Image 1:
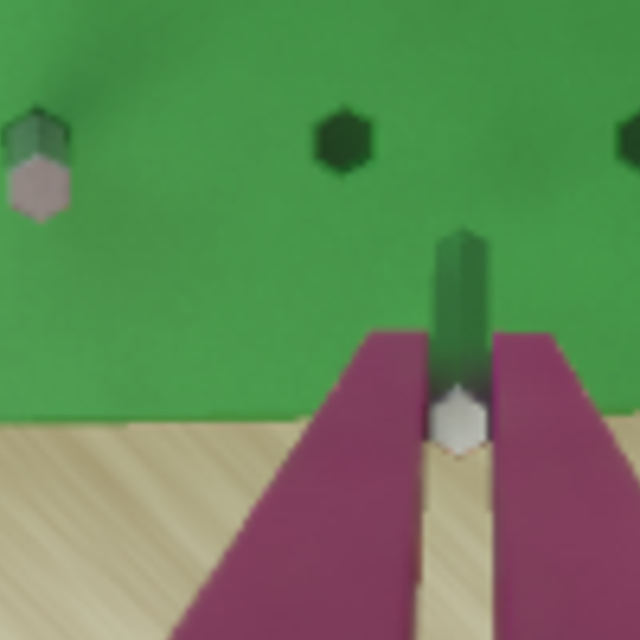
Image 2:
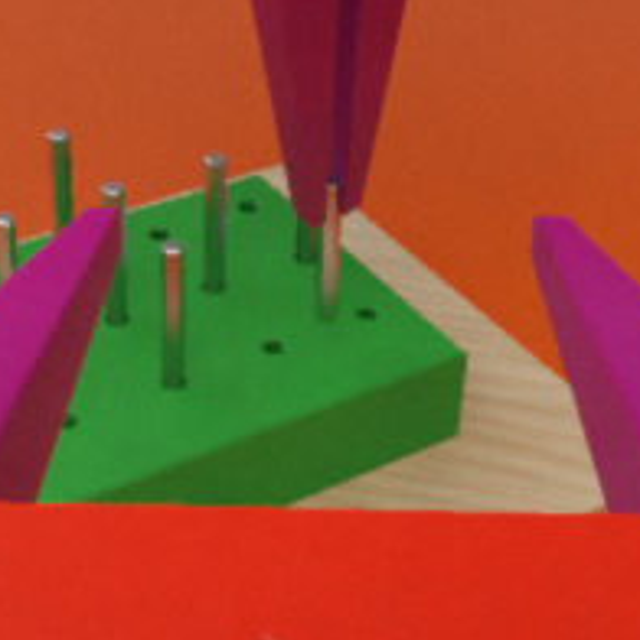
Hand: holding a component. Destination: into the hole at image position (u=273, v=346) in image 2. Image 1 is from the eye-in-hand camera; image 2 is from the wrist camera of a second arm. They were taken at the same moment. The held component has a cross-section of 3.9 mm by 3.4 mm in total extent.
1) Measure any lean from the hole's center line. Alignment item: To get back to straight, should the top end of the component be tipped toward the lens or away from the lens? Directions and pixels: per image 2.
The top end should be tipped 12.1° away from the lens.
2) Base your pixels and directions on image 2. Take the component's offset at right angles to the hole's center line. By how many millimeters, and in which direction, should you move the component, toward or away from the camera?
1.7 mm away from the camera
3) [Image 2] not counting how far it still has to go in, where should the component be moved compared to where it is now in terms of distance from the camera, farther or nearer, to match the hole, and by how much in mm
farther, 1.7 mm
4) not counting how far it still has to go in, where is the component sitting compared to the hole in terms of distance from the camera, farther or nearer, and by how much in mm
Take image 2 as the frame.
nearer, 1.7 mm
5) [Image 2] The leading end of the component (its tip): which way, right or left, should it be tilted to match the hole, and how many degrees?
Left, 1.9°
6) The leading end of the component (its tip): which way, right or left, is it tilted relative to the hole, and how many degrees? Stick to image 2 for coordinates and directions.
Right, 1.9°
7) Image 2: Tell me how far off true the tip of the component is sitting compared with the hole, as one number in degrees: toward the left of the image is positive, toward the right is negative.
-1.9°
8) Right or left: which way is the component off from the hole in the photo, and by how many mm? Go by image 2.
Right, 9.0 mm
